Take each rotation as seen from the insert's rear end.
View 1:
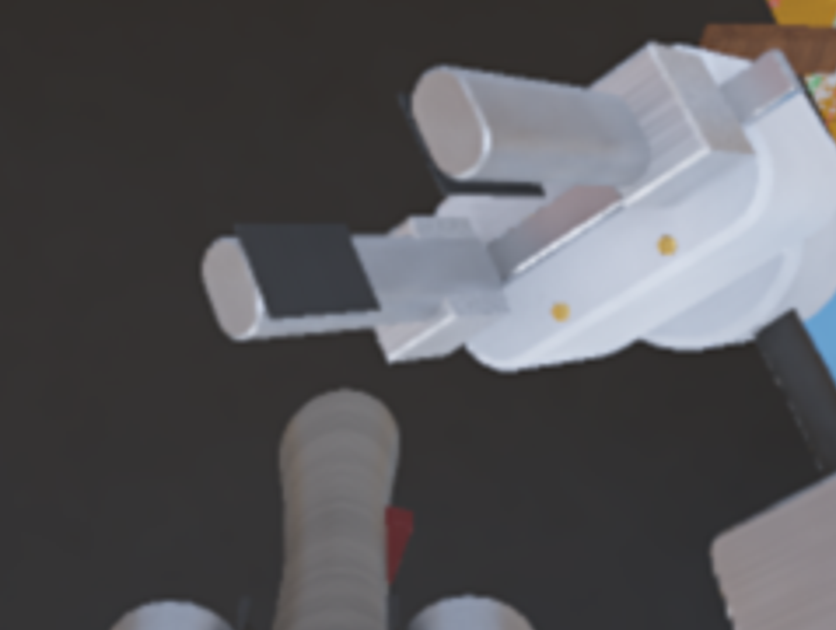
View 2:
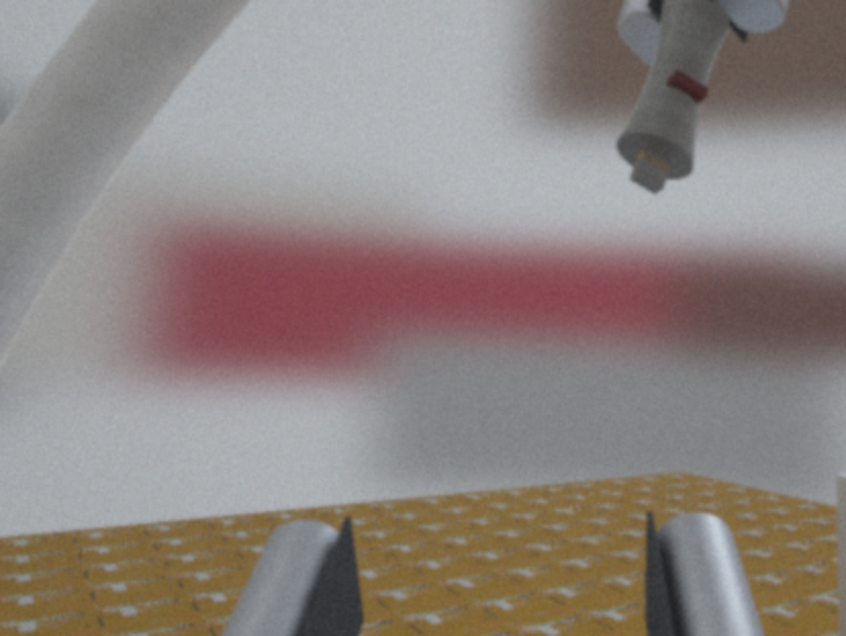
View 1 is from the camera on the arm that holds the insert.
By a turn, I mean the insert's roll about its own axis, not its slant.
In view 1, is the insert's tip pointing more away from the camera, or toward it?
Away
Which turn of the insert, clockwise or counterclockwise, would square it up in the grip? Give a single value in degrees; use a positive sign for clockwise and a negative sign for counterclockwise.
-18.8
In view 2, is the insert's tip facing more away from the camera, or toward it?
Toward
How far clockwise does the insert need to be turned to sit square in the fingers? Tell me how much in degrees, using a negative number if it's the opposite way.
-18.8
